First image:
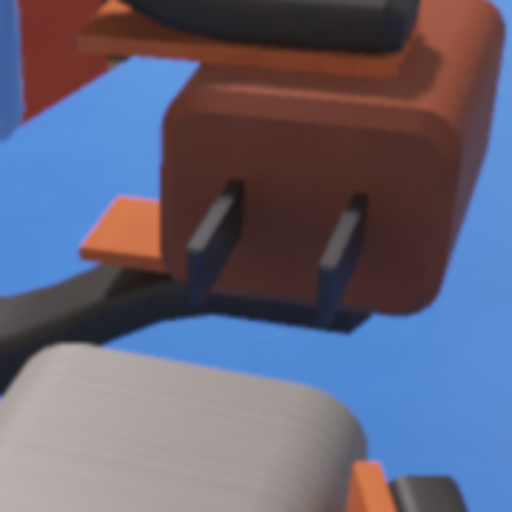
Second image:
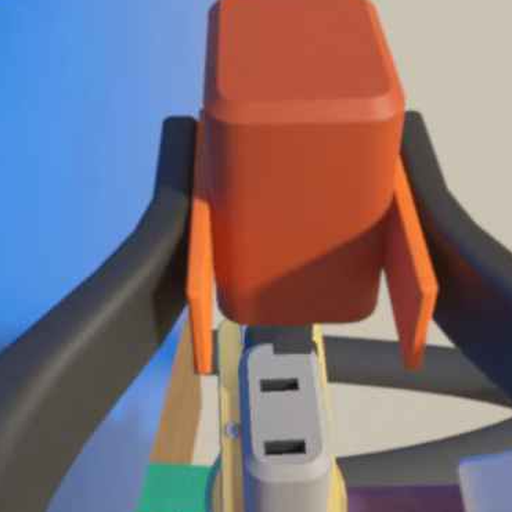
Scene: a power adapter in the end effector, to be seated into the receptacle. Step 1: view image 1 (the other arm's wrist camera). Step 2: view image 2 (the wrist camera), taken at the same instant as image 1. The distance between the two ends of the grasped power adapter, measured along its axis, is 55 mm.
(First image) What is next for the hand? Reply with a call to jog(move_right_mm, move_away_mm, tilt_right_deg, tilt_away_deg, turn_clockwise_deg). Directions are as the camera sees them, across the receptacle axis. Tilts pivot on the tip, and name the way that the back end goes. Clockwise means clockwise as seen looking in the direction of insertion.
jog(-1.5, 1.9, 0, 0, -2)
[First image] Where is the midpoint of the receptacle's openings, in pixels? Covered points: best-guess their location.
x=157, y=437
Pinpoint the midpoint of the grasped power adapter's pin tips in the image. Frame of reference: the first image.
x=257, y=288
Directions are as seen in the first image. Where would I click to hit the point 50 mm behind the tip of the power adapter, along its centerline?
x=360, y=94
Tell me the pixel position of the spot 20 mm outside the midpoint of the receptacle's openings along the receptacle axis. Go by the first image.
x=220, y=323
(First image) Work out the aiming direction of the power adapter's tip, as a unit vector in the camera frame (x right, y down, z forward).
[-0.37, 0.60, -0.71]
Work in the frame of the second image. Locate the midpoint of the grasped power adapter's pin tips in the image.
x=289, y=320
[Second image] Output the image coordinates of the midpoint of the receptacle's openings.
x=281, y=414
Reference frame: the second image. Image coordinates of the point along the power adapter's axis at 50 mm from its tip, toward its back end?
x=296, y=71
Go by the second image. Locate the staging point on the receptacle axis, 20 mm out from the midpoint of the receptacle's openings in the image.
x=283, y=350
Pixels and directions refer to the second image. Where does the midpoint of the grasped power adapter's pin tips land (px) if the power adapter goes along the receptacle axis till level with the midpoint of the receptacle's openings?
x=287, y=404
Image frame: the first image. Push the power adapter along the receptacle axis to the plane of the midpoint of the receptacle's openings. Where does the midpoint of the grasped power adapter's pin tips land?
x=182, y=429
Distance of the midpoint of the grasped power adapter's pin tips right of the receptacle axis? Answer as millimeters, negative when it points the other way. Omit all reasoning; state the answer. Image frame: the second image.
+1.0
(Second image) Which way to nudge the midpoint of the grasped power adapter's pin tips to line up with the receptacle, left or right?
left
